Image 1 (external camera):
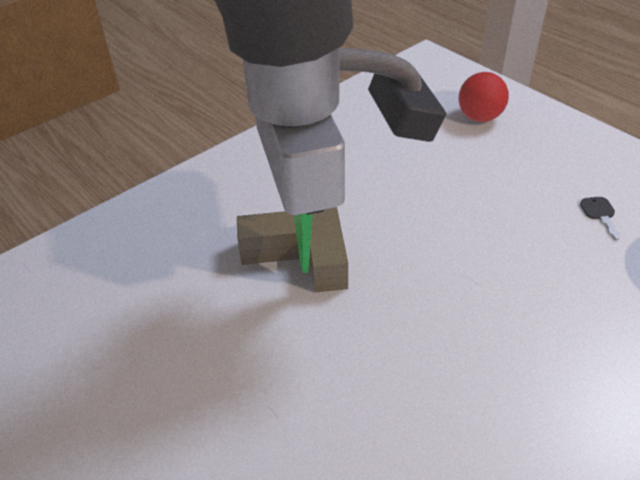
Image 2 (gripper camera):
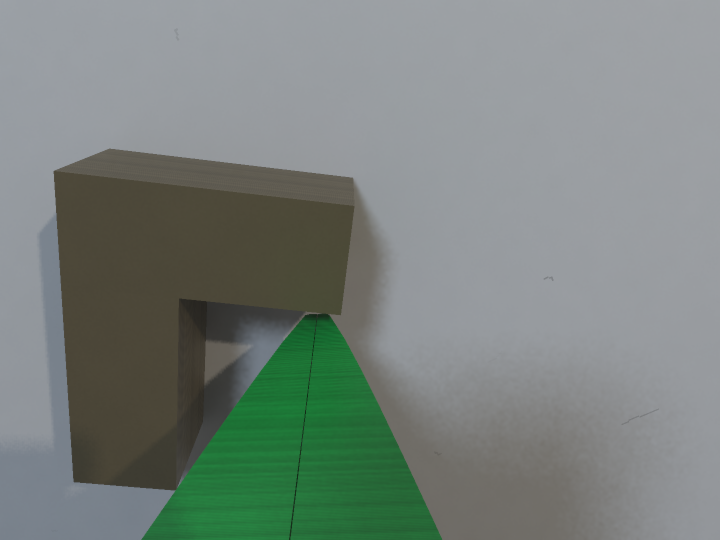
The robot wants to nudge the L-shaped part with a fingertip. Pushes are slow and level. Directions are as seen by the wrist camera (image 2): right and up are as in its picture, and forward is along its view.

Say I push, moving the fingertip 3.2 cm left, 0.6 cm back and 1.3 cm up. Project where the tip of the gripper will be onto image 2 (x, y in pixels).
(198, 273)

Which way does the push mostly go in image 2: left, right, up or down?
left

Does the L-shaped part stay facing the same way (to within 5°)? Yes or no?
No
